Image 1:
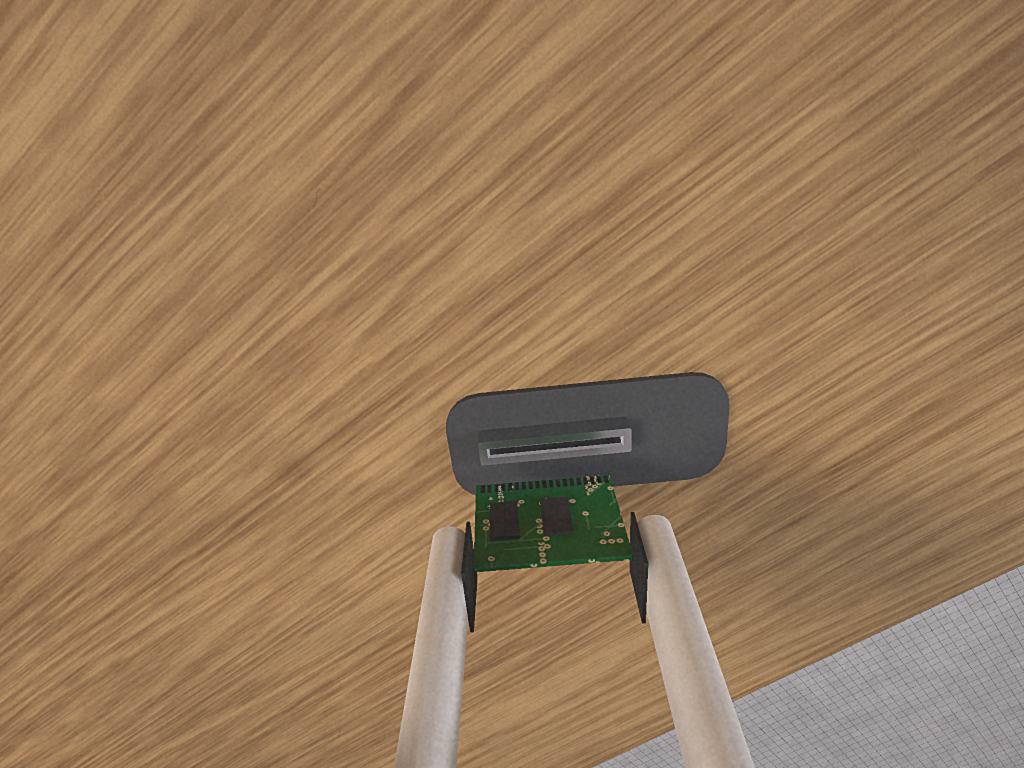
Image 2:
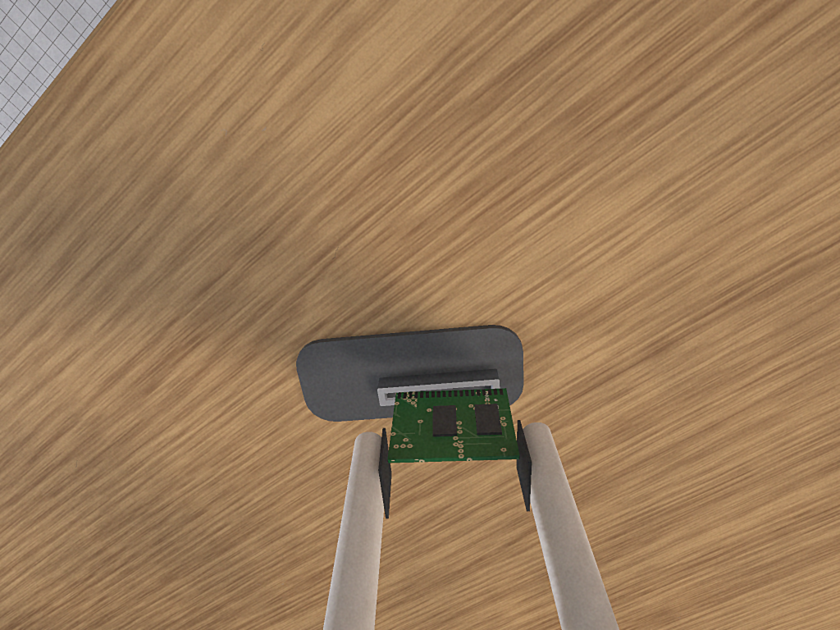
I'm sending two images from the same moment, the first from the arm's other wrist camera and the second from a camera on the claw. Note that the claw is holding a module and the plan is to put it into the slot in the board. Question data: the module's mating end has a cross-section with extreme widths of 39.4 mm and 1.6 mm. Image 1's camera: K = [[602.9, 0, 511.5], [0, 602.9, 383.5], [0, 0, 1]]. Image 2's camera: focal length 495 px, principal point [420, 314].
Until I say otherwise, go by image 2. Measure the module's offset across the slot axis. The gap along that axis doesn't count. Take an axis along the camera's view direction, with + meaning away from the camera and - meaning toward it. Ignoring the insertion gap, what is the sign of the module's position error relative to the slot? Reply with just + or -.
-

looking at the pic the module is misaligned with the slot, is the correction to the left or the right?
to the left

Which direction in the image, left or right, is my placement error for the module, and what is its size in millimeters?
Right, 4 mm

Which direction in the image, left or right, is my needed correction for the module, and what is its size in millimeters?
Left, 4 mm

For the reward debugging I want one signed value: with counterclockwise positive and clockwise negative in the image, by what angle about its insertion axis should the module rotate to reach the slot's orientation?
2°
